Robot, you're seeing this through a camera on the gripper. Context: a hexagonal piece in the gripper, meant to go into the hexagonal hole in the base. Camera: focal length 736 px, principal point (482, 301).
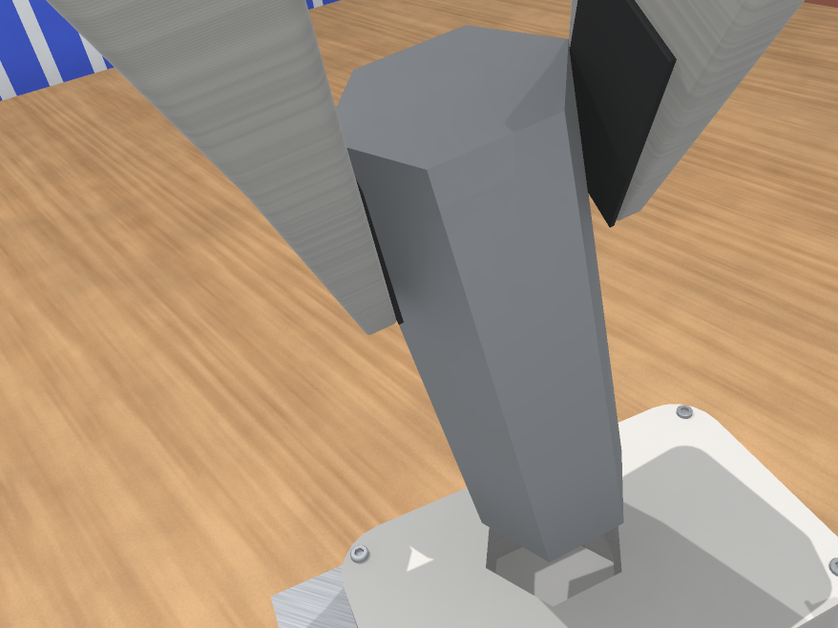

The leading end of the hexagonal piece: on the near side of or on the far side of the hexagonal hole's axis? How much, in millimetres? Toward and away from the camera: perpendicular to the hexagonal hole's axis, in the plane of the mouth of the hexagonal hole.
Far side, 0.3 mm

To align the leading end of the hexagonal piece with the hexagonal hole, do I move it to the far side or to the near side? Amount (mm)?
Near side, 0.3 mm

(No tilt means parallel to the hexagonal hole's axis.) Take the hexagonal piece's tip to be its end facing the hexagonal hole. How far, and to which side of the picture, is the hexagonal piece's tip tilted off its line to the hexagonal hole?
7.1° to the right

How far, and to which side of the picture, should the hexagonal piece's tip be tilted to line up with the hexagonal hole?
7.1° to the left

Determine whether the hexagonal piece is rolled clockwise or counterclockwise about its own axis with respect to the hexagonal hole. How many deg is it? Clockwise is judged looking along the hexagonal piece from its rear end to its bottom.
Clockwise, 2.8°

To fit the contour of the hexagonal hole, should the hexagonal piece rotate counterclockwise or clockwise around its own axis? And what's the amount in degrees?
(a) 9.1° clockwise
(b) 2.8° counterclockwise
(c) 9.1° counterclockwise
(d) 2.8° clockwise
b

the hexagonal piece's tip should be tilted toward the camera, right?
yes

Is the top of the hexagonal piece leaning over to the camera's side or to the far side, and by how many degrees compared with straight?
To the camera's side, 8.2 degrees.

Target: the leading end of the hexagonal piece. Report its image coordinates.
(552, 486)

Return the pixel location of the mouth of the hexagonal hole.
(553, 536)

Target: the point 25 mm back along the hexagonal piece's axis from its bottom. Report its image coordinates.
(534, 416)

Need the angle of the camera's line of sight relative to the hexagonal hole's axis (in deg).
35.0°

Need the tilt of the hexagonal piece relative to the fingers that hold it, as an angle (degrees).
27.1°

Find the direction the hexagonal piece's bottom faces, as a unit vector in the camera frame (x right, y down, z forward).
[0.20, 0.69, 0.69]

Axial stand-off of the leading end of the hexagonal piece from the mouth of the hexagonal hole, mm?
16.8 mm

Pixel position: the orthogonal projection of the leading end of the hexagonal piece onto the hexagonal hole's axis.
(552, 487)

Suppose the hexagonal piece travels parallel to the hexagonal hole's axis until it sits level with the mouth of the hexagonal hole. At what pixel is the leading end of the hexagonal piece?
(554, 534)
